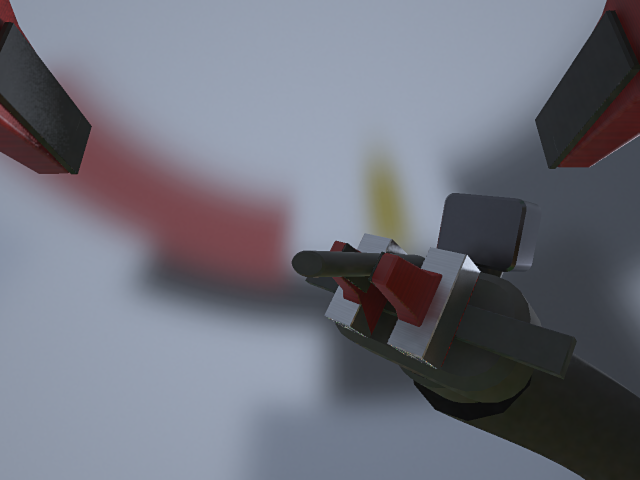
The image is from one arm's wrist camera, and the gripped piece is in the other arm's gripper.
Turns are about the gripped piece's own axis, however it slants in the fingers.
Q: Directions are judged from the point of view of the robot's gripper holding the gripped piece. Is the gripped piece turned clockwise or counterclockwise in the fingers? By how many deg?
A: 8° clockwise
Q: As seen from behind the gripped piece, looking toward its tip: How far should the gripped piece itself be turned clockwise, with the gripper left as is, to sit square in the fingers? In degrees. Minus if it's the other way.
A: -8
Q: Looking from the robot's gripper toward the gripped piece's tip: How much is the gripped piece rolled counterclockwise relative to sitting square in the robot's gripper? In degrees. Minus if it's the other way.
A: -8
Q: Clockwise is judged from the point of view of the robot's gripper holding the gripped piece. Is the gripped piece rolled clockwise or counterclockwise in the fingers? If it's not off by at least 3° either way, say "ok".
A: Clockwise
